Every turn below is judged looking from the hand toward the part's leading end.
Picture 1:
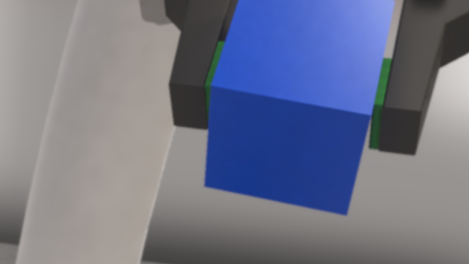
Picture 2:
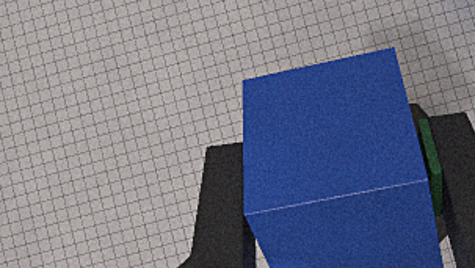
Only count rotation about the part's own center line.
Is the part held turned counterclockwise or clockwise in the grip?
counterclockwise
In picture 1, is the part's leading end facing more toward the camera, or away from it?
toward
